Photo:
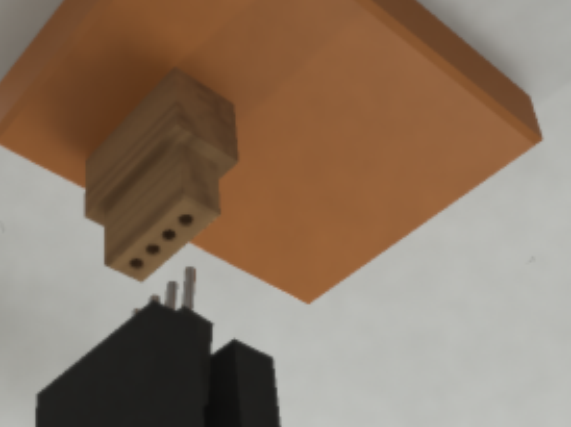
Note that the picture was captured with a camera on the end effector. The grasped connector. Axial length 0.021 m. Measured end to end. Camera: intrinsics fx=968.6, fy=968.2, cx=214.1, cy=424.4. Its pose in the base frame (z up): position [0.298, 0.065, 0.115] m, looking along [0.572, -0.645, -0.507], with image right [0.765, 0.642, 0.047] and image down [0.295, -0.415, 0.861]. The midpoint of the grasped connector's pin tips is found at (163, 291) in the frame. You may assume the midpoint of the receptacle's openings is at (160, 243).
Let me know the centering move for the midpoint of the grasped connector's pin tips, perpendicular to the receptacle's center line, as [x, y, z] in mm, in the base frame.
[-0.2, -0.1, 0.0]
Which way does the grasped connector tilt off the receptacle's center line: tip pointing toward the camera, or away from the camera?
away
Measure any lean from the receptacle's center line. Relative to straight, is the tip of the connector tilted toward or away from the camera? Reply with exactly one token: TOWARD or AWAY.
AWAY
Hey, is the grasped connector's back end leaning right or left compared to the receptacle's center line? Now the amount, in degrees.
left, 6°
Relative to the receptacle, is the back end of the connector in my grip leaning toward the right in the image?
No
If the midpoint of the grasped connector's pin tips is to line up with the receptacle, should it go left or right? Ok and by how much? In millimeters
left, 0.2 mm
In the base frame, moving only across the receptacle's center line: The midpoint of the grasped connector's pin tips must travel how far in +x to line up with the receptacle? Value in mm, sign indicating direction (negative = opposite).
-0.2
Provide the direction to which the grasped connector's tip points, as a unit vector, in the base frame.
[0.12, 0.00, -0.99]
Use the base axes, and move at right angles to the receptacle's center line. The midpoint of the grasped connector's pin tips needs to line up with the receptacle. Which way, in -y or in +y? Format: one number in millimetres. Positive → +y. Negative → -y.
-0.1
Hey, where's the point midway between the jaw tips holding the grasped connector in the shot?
(152, 375)
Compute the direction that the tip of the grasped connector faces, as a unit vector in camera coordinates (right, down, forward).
[0.05, -0.82, 0.57]
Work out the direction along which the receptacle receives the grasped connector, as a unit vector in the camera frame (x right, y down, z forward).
[-0.05, -0.86, 0.51]
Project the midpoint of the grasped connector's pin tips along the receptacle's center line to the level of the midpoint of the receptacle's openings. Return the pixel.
(162, 243)
